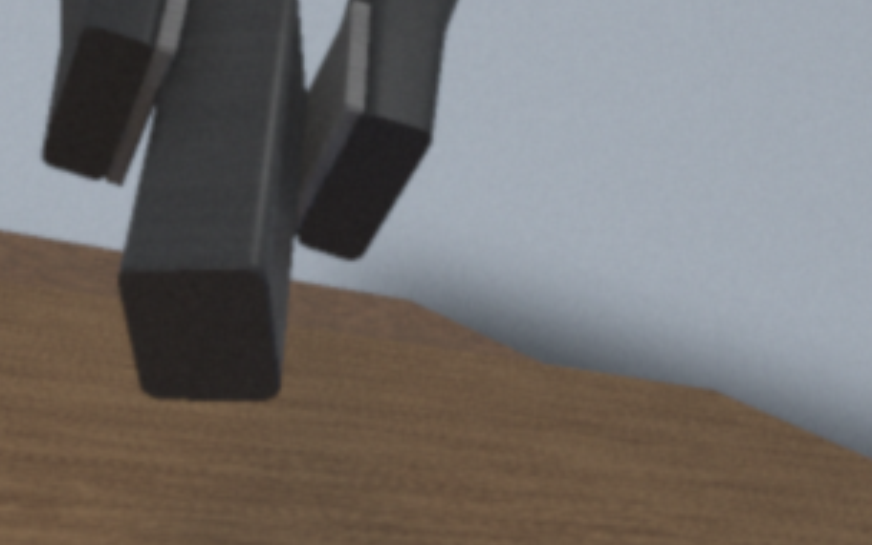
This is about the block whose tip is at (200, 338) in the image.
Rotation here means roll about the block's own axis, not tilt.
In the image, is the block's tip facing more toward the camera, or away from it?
Toward
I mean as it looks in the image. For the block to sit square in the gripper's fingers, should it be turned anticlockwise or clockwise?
Clockwise
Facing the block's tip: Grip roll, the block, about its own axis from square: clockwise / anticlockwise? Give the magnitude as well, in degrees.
25° anticlockwise
